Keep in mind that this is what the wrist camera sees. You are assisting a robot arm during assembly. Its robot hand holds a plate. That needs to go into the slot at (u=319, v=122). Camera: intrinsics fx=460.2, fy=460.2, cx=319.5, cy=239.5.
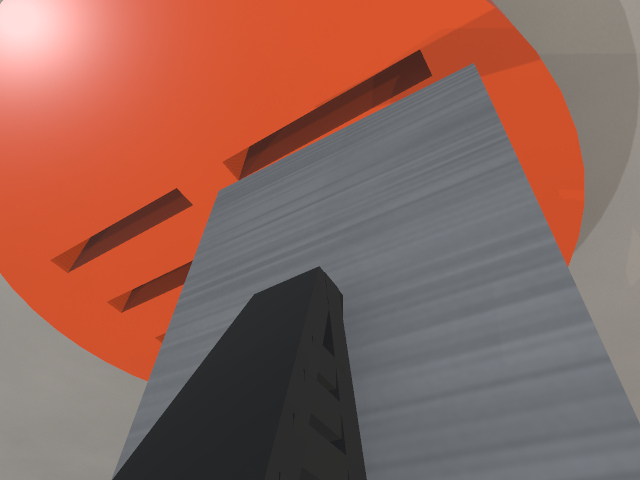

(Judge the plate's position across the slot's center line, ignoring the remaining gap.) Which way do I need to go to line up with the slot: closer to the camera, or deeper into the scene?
Deeper into the scene.
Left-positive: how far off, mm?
-4 mm
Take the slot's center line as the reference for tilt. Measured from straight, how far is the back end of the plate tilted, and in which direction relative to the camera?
1.5°, away from the camera
